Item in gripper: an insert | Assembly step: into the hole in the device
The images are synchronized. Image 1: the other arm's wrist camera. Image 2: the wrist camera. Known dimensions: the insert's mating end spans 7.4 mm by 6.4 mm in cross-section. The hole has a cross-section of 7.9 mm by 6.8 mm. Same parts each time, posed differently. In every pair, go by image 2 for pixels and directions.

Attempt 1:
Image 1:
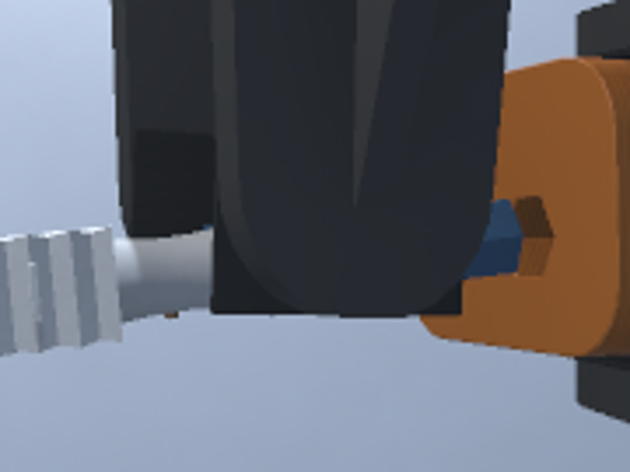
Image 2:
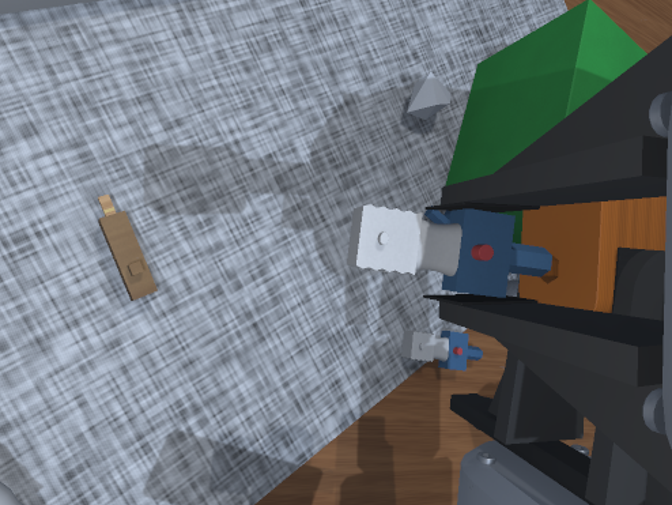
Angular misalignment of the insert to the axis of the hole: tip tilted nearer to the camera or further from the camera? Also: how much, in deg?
nearer, 5°

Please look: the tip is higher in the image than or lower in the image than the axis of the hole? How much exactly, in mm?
higher, 1.4 mm

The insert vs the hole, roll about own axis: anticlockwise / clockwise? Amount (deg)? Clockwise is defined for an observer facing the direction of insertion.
0°

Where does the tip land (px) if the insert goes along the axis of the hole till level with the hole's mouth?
(548, 262)

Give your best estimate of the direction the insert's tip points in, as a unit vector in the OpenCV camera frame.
[0.97, 0.13, 0.22]

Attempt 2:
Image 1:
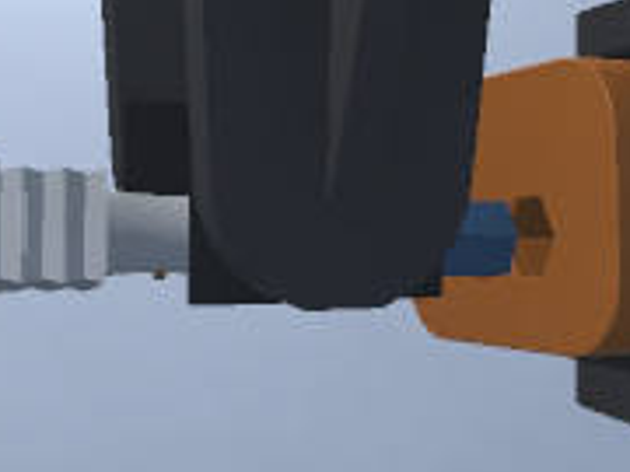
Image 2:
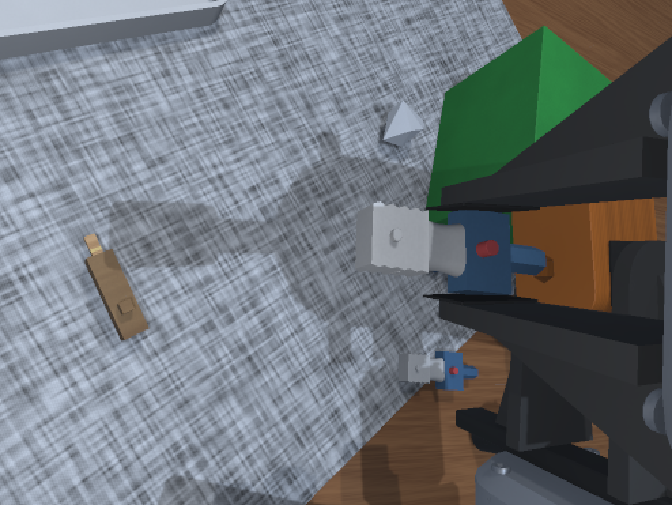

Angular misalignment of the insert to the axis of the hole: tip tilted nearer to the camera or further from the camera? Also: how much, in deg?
further, 1°

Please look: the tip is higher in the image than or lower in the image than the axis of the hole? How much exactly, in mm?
higher, 1.8 mm

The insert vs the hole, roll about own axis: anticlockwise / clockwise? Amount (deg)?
anticlockwise, 5°

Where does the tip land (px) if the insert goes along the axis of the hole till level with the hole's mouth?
(541, 261)

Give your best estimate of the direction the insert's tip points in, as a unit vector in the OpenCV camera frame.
[0.92, 0.12, 0.36]

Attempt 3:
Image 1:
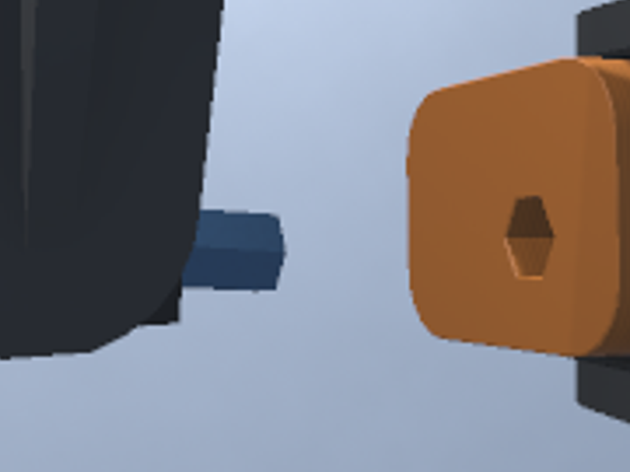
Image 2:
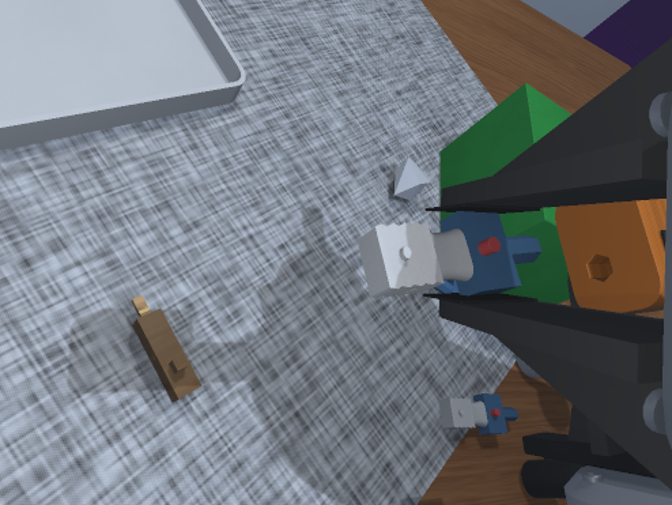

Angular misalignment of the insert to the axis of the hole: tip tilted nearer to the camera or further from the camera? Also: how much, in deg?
further, 5°

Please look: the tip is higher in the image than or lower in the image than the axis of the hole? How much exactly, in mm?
higher, 5.6 mm

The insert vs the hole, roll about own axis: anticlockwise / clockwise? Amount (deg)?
anticlockwise, 2°

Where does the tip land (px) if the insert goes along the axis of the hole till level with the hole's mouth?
(590, 247)

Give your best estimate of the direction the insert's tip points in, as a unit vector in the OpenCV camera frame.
[0.88, -0.06, 0.47]

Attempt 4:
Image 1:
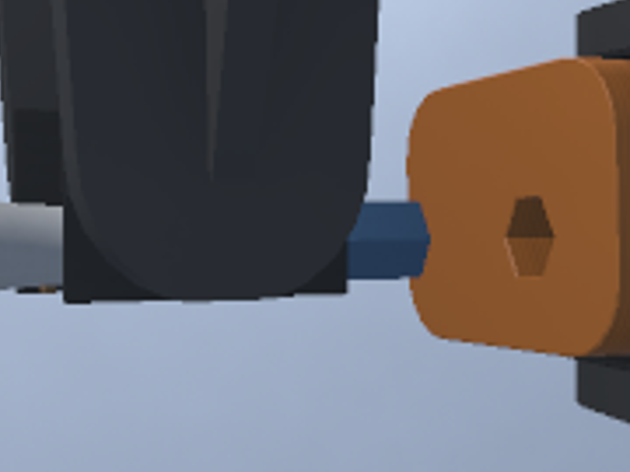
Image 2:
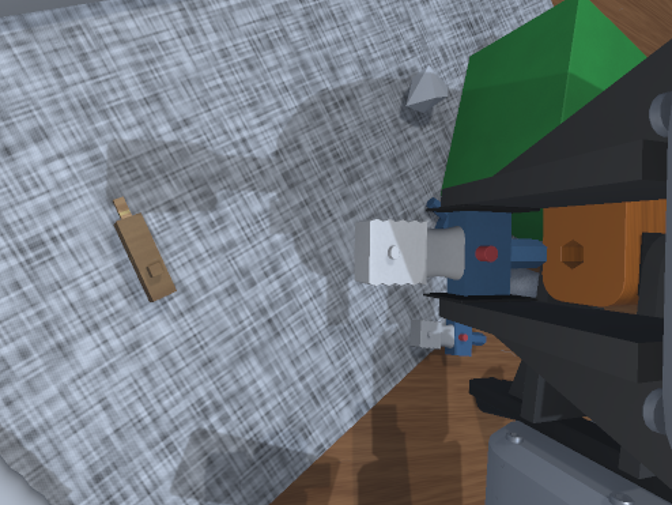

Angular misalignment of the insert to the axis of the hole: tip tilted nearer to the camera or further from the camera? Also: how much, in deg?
0°

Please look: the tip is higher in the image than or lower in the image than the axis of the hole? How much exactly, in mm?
0.0 mm

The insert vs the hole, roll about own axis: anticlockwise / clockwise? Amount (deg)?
0°

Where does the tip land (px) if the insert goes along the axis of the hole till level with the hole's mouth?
(571, 254)

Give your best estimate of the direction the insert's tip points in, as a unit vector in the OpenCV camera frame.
[0.94, 0.01, 0.35]

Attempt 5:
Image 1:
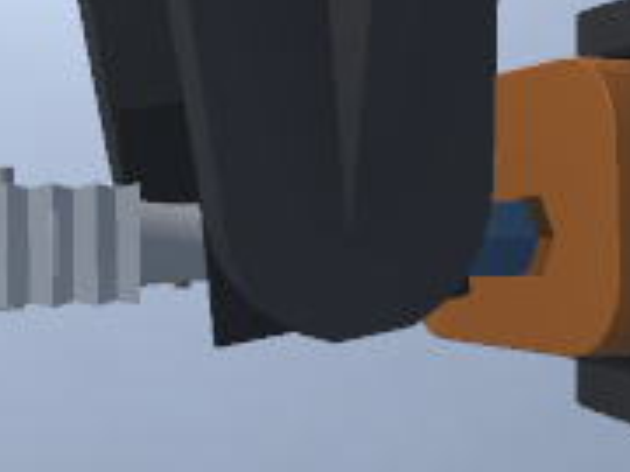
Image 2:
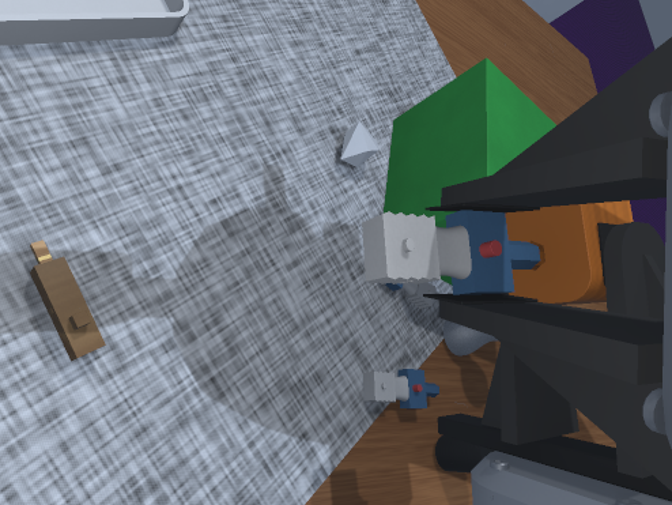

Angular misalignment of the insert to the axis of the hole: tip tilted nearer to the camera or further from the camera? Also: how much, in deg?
0°

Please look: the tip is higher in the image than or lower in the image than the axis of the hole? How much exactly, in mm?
0.0 mm

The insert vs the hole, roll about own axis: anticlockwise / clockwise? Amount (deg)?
0°

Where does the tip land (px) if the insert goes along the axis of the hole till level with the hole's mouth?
(532, 255)

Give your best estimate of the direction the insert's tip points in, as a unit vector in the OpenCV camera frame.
[0.87, 0.04, 0.48]

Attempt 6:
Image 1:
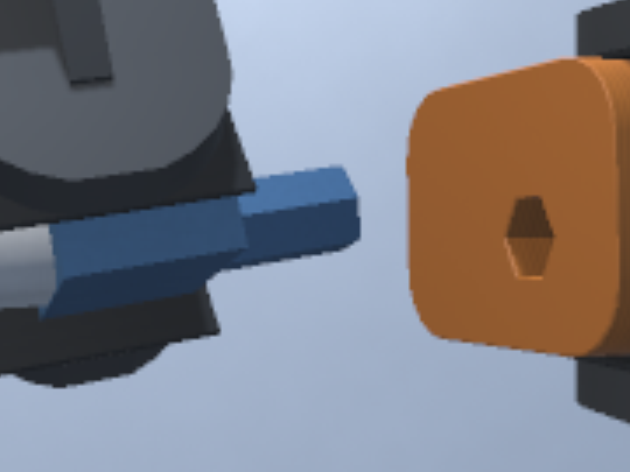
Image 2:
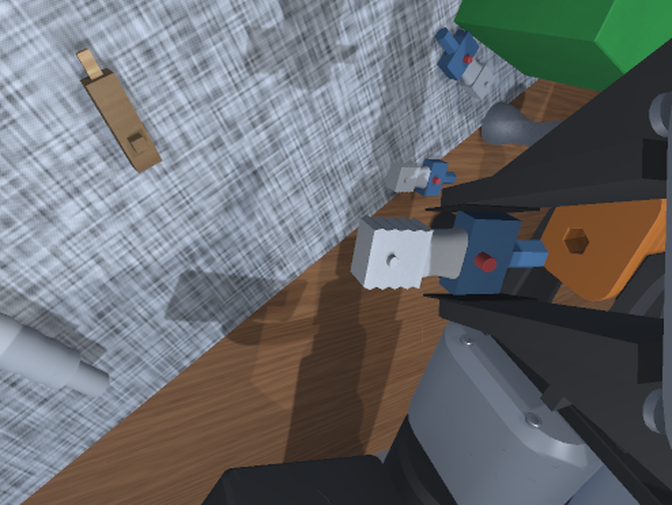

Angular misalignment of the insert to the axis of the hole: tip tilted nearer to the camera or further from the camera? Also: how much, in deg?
nearer, 4°

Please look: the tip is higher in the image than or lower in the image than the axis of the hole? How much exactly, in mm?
lower, 1.8 mm

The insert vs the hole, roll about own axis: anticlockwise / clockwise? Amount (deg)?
anticlockwise, 12°

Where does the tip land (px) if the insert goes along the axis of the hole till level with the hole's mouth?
(583, 246)

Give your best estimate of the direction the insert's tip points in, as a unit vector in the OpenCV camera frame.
[0.94, 0.01, 0.35]
